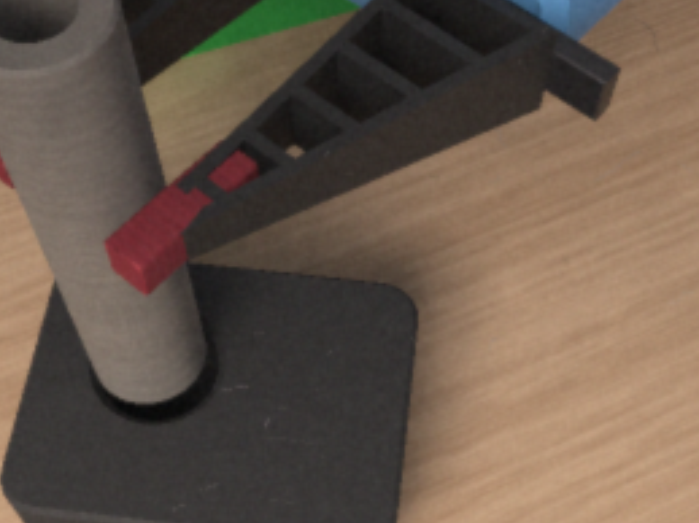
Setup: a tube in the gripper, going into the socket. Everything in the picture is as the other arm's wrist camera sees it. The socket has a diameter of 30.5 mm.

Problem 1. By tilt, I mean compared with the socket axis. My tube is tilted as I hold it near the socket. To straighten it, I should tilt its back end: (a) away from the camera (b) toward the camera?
b
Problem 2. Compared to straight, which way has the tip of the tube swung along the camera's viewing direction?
Toward the camera
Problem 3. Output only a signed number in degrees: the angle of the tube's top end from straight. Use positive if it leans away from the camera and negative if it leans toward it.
2
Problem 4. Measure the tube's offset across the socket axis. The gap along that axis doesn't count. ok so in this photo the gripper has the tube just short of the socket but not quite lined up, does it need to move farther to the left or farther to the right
farther to the right
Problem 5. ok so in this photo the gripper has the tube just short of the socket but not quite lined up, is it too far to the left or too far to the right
too far to the left
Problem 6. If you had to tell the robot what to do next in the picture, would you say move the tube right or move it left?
I'd say move it right.
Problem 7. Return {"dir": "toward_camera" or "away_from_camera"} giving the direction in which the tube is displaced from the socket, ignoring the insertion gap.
{"dir": "away_from_camera"}
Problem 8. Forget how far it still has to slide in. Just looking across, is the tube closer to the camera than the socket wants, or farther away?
farther away
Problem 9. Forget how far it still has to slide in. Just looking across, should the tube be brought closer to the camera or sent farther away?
closer
